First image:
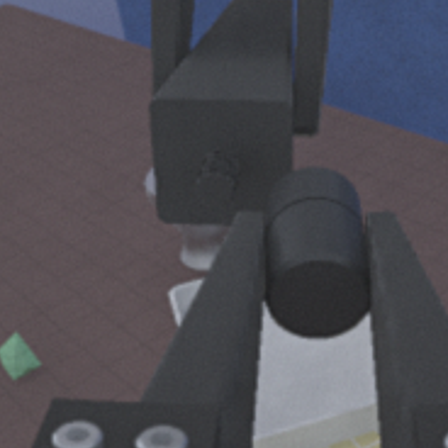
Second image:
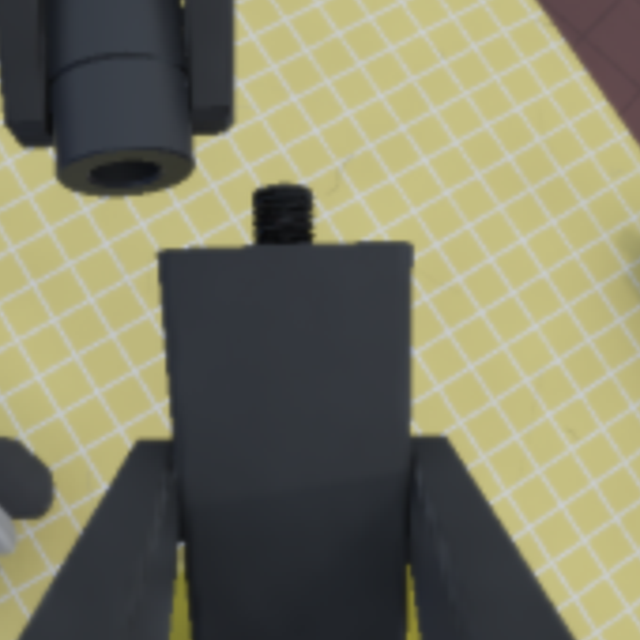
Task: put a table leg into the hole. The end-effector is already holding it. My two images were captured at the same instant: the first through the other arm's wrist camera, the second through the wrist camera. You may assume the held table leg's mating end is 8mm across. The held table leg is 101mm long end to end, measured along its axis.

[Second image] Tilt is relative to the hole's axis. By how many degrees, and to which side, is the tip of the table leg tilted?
4° to the right

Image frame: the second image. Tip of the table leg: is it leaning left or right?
Right.

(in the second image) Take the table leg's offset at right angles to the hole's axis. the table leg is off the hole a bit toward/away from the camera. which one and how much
toward, 2 mm

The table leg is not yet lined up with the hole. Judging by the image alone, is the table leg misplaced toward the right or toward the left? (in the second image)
Toward the right

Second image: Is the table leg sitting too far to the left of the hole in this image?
No
